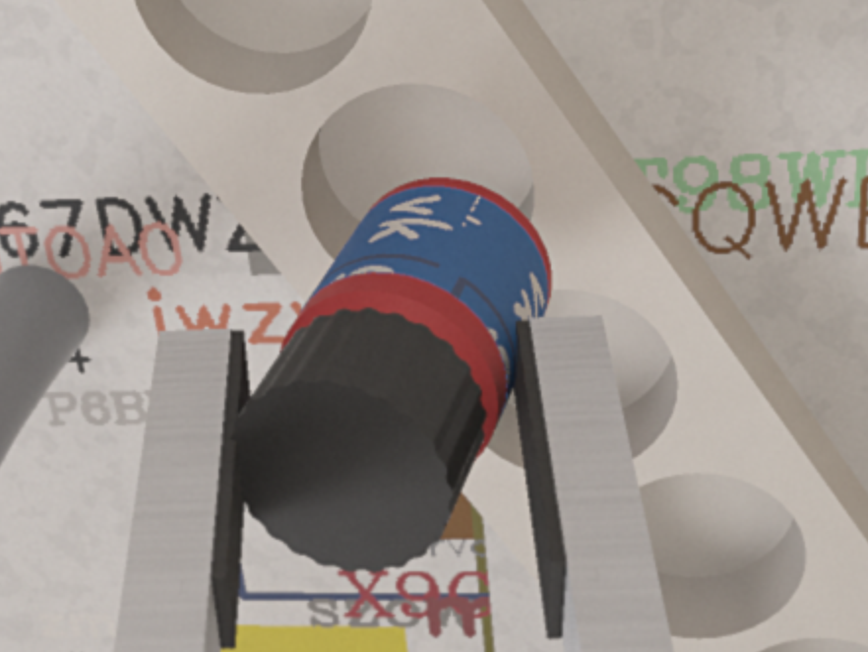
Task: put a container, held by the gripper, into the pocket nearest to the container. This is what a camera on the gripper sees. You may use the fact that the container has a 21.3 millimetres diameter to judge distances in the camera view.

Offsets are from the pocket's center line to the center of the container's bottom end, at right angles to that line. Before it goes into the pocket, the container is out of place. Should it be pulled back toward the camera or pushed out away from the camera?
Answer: Pulled back

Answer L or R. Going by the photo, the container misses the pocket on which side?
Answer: R

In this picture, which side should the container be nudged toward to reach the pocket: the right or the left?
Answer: It should be nudged toward the left.

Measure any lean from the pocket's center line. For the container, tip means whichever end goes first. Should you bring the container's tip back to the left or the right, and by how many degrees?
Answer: The left, 10°

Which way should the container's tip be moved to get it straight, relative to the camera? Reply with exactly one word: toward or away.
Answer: away

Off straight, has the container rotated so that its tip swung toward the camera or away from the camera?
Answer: Toward the camera
